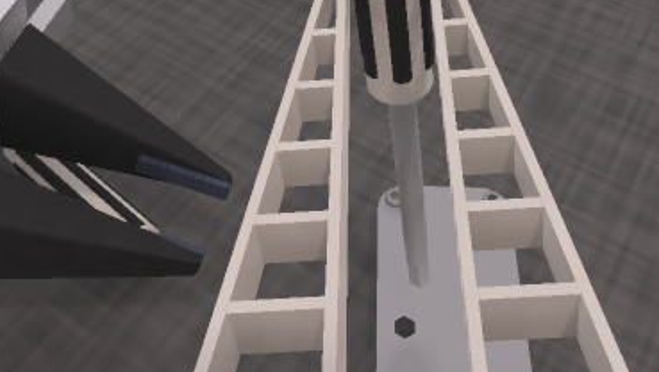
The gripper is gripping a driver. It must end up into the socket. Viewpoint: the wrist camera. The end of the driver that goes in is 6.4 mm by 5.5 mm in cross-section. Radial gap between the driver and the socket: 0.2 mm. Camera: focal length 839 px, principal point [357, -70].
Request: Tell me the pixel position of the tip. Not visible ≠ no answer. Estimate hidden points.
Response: [419, 277]

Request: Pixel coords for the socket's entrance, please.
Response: [404, 327]

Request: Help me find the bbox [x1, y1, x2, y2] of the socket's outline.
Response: [394, 316, 415, 338]

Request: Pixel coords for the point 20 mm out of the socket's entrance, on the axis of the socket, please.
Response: [407, 288]

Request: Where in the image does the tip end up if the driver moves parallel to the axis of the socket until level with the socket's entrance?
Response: [415, 324]

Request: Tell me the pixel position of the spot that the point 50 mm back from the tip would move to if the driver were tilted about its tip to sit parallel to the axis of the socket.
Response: [429, 159]

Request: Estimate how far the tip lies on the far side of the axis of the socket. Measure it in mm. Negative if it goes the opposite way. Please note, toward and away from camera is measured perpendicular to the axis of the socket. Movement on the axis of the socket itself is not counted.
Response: 1.1

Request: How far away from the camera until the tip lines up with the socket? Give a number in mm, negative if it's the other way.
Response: -1.1

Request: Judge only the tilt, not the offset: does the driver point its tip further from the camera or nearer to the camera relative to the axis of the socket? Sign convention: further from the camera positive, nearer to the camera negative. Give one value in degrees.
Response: -1

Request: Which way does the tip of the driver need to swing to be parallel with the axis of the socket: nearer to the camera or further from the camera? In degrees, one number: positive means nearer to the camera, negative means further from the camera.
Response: -1

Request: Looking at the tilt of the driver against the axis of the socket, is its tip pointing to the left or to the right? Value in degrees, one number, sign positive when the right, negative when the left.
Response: 6

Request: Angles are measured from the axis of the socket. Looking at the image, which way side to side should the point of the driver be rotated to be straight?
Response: Left

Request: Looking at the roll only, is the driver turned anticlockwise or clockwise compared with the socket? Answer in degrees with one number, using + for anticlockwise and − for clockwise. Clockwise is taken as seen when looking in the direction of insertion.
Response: 2

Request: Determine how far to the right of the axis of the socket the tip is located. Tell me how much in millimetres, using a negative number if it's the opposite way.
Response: 3.1

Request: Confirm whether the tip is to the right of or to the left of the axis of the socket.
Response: Right
